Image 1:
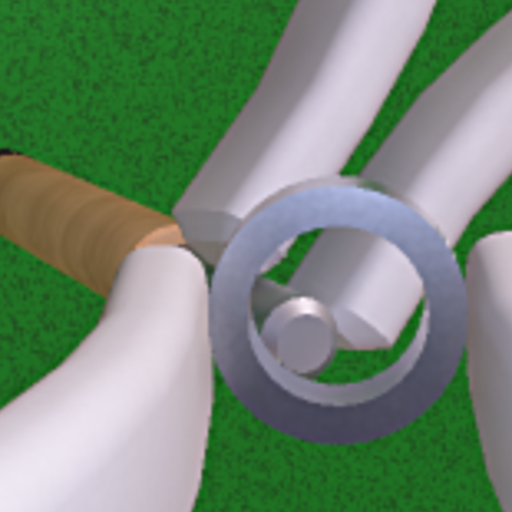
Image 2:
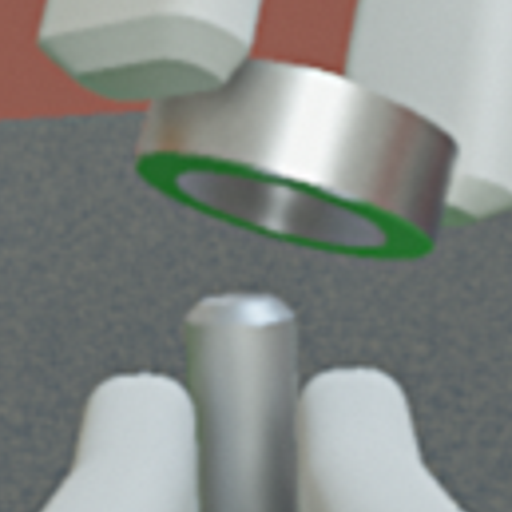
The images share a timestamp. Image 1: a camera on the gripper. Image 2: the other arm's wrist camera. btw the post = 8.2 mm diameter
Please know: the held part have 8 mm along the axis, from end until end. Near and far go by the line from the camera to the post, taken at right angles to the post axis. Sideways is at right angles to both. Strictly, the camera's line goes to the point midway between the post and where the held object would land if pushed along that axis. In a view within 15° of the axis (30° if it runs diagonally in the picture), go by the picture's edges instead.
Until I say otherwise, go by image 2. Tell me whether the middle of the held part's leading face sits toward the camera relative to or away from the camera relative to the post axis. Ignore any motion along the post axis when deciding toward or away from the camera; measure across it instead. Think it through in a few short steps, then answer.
Image 2: leading end at [281, 210], post at [238, 299]
Image 1: leading end at [337, 299], post at [304, 343]
Let g be the gap along the axis, d the offset away from image 2's camera, and s the offset to the right in image 2
s ≈ 3.4 mm
In image 2 it looks 6.3 mm out along the axis: 0.99 g + 0.12 d = 6.3
In image 1 it looks -4.9 mm across the axis (down is positive): 0.98 d - 0.19 s = -4.9
Solving: g = 6.9 mm, d = -4.3 mm
Answer: Toward
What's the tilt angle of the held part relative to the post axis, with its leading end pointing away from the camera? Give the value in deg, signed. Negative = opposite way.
-16
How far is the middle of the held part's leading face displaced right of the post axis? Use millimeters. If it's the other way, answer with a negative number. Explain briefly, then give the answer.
Leading end at [281, 210], post at [238, 299]
Gap along the axis ≈ 6.8 mm
Pushed straight on, it lands at [285, 305]
Its miss has a component of 46.2 px right
Scale that way ≈ 13.66 px/mm
Offset = 46.2 / 13.66 = 3.4 mm
Answer: 3.4
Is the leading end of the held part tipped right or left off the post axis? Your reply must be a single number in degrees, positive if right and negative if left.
-18
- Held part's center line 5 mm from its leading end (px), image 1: [337, 310]
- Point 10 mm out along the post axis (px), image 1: [349, 366]
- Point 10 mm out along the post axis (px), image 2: [232, 165]
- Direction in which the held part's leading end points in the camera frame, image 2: [-0.28, 0.94, -0.19]
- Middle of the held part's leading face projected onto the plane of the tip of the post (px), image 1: [307, 285]
